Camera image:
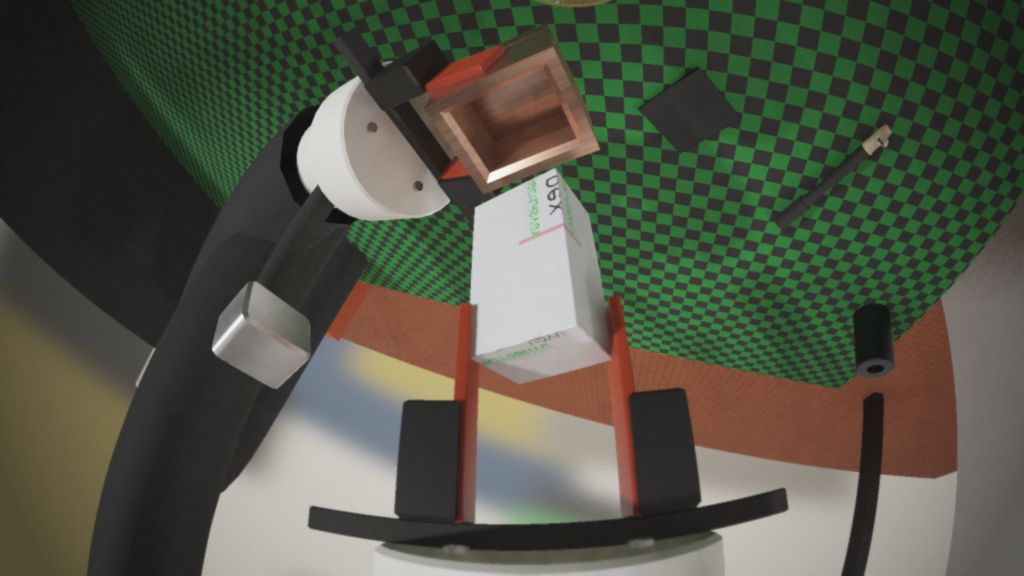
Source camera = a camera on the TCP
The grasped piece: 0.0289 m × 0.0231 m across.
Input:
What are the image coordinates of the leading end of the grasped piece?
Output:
[533, 210]
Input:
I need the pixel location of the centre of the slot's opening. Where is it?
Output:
[514, 127]
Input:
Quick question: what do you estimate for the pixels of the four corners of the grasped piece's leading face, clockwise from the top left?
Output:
[475, 207], [555, 167], [588, 214], [514, 245]
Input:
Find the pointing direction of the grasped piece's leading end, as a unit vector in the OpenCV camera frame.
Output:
[-0.02, -0.82, 0.57]
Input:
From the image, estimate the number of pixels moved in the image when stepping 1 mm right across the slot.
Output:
3.1
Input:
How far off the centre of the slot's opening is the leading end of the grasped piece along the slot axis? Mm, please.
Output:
16.4 mm
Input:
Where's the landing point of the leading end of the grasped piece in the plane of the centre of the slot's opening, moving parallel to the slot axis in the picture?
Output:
[532, 181]
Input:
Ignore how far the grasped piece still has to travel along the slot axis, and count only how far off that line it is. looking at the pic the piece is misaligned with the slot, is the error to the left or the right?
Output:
to the right
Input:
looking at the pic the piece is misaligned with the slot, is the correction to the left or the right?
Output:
to the left
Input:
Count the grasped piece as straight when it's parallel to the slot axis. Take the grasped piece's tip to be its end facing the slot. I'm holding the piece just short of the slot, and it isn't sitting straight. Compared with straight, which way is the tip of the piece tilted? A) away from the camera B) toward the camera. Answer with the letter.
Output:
B
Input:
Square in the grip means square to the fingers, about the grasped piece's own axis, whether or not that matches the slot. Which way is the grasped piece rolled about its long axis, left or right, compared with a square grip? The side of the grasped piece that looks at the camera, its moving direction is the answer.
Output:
Left
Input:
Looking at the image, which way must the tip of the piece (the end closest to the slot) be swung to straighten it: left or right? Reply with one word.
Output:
right
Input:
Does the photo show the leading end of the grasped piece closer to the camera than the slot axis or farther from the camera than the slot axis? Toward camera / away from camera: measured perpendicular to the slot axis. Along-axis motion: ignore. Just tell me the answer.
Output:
Farther
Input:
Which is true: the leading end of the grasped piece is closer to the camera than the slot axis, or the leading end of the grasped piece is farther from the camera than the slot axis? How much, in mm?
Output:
21.5 mm farther
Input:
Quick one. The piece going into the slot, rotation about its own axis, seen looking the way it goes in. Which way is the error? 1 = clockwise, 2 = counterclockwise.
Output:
2
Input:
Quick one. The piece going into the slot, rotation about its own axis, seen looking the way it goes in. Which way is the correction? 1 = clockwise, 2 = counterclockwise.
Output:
1
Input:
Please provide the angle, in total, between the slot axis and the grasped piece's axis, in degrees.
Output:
7
